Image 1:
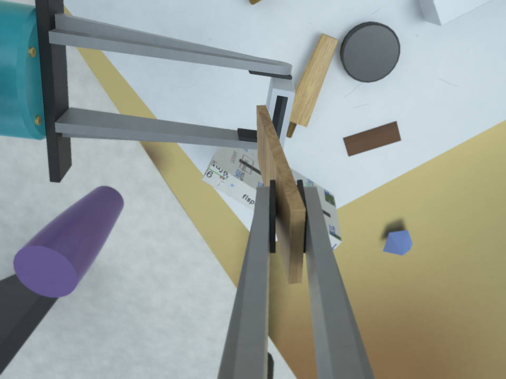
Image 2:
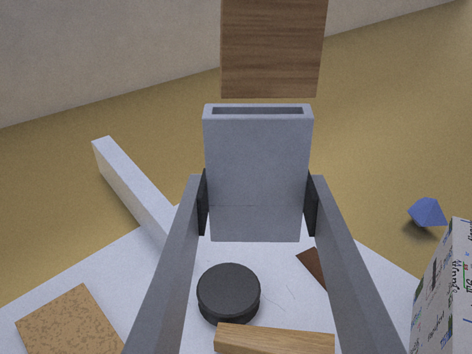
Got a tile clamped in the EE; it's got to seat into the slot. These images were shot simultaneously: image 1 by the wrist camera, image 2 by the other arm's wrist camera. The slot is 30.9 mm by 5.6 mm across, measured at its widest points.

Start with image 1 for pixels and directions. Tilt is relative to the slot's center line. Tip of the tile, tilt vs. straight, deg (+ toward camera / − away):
4°

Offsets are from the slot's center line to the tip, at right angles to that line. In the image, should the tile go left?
No

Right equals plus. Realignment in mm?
7.7 mm

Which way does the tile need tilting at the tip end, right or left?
Right

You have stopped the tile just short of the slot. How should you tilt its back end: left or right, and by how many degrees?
Left, 9°

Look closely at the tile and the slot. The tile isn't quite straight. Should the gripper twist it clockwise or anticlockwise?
clockwise

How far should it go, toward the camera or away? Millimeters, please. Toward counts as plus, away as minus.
+1.7 mm

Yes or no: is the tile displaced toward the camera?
No

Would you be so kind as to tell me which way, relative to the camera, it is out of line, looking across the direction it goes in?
Away from the camera
